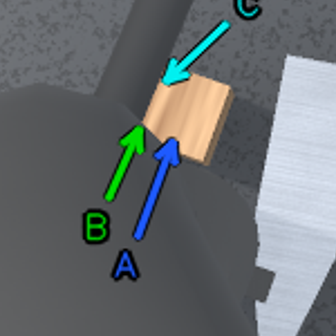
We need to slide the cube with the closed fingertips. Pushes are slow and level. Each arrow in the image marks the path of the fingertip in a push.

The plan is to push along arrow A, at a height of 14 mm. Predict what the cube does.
It slides along with almost no turn.
